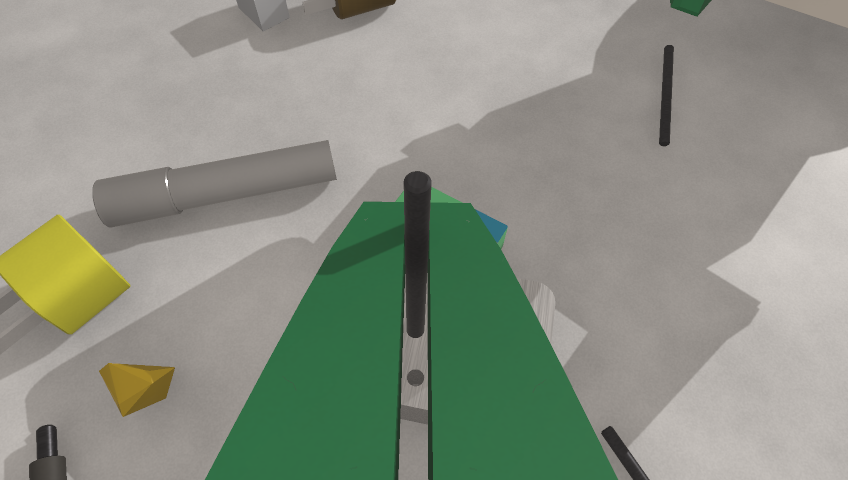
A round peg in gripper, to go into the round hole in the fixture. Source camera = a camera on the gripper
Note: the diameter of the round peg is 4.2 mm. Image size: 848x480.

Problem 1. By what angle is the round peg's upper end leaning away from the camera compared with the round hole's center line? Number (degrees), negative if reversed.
2
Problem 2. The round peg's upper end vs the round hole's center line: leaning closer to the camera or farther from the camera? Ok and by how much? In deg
farther, 2°
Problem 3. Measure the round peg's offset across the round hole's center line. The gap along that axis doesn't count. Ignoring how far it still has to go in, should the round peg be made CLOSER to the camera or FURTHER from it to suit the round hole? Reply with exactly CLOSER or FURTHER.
FURTHER
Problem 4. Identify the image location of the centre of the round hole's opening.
(415, 377)
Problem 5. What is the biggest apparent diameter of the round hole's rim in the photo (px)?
17 px
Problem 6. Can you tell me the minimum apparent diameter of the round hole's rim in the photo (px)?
17 px
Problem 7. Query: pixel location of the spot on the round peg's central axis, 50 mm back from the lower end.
(417, 211)
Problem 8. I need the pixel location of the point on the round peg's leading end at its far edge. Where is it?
(415, 324)
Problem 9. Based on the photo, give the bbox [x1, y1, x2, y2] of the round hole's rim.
[406, 369, 424, 386]
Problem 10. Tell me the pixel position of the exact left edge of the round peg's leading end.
(408, 330)
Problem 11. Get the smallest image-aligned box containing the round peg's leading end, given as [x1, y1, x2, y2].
[408, 324, 421, 336]
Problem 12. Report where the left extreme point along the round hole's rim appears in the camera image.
(406, 377)
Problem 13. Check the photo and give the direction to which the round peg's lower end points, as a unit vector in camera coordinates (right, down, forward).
[-0.02, 0.52, 0.85]
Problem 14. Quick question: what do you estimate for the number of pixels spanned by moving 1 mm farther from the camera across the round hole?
3.3
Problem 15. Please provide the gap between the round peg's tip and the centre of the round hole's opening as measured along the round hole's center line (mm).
44.4 mm
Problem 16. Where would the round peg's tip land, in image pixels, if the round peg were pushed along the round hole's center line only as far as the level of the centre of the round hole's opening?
(416, 382)
